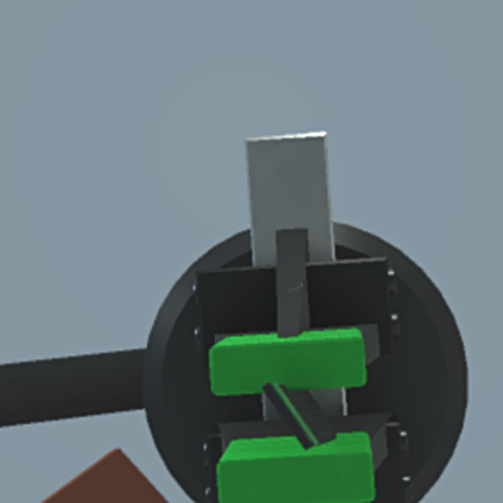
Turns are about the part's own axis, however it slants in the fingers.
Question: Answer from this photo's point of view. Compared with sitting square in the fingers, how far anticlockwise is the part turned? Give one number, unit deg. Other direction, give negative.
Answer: 32

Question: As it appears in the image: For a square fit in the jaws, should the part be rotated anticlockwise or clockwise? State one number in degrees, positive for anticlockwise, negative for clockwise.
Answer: -32

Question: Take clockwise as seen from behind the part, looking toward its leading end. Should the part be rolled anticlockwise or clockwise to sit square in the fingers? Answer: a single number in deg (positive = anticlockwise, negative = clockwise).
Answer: 32

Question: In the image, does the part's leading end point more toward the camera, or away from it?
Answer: Toward

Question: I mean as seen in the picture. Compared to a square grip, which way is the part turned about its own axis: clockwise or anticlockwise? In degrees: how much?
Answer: 32° anticlockwise
